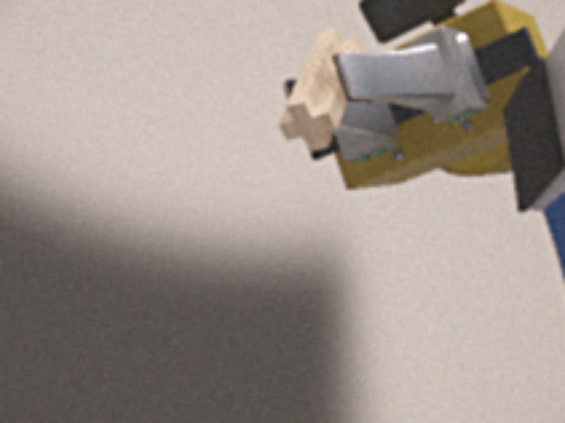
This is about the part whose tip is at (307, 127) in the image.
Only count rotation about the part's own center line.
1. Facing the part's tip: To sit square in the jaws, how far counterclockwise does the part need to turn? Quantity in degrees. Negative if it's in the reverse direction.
12

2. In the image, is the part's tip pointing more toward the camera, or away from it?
Toward

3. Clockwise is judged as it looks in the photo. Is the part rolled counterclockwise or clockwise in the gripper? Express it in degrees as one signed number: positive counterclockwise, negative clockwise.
-12

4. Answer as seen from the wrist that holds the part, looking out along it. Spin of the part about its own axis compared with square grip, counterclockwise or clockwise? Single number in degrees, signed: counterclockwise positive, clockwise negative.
12
